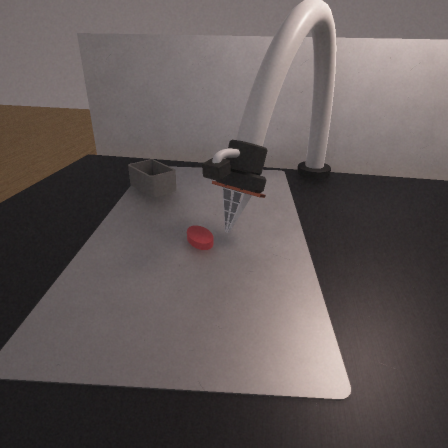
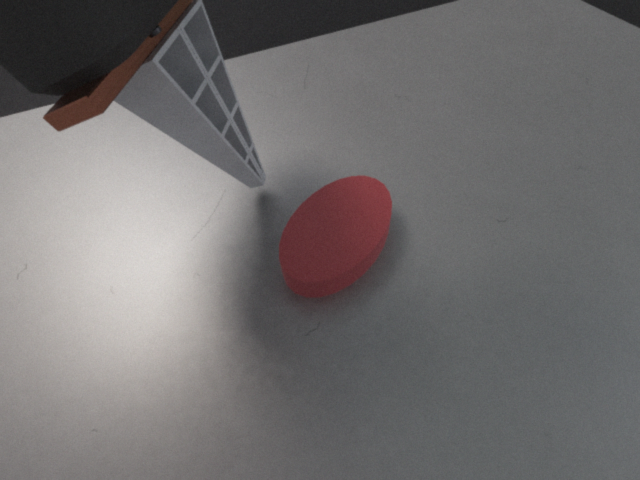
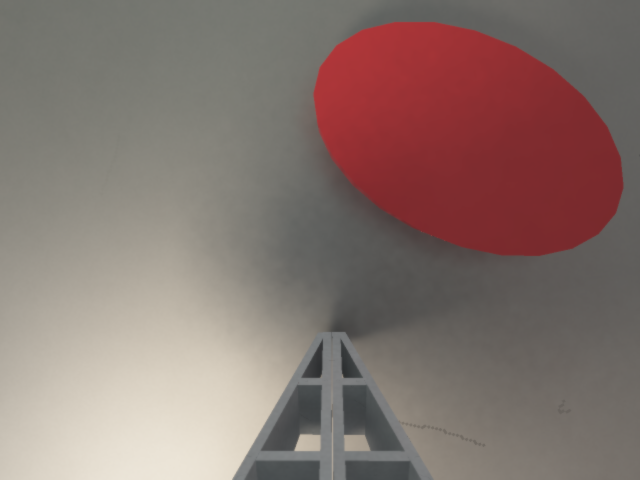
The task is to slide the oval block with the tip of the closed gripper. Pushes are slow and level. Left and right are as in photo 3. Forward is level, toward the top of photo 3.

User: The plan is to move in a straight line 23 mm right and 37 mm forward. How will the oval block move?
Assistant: It slides along with almost no turn.
